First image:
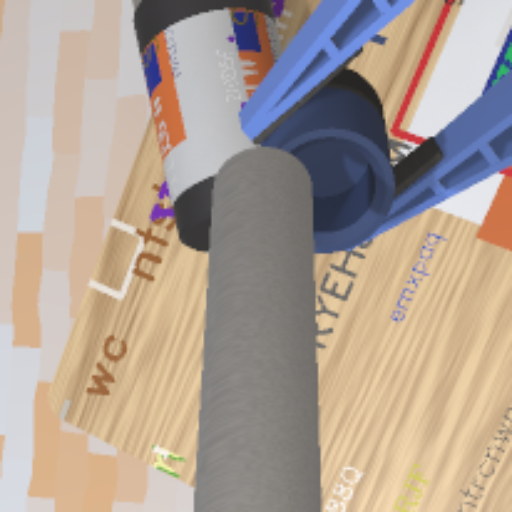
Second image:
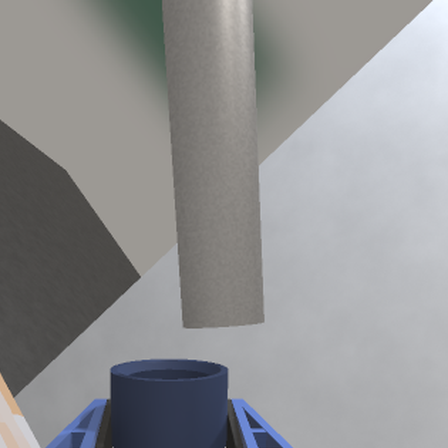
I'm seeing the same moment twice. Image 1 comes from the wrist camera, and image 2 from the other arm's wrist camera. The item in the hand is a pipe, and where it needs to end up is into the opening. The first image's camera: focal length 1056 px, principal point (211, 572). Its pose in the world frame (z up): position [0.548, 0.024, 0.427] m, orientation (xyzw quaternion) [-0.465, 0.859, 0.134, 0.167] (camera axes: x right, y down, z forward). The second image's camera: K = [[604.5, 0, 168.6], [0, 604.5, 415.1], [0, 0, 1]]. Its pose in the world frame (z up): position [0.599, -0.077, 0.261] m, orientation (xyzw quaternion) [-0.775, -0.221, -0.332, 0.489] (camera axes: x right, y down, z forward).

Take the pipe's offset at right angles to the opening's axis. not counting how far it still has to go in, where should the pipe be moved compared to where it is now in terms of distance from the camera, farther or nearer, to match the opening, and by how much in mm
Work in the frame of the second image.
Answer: nearer, 6.6 mm

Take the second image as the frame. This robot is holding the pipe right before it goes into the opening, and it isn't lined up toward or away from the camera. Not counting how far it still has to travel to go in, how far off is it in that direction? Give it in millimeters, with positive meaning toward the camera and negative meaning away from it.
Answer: -6.6 mm

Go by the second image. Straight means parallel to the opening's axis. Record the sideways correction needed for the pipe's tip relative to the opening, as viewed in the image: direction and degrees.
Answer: Left, 4°

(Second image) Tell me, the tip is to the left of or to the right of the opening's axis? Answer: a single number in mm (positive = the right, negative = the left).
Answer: 11.9

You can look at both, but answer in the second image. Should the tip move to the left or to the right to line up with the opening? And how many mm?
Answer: left, 11.9 mm

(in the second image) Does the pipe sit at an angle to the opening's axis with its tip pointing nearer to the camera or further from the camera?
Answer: nearer

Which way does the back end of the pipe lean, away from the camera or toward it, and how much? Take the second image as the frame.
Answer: Away from the camera, 4 degrees.
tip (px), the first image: (262, 192)
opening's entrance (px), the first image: (326, 194)
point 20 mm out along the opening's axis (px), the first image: (331, 251)
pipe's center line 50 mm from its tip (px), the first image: (259, 384)
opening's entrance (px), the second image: (169, 368)
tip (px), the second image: (223, 324)
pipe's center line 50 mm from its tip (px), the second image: (211, 83)
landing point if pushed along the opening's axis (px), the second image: (222, 364)
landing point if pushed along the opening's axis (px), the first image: (262, 167)

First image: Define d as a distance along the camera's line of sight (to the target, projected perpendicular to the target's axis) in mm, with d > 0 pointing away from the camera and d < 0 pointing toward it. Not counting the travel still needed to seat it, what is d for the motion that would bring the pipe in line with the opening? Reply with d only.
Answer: 6.3
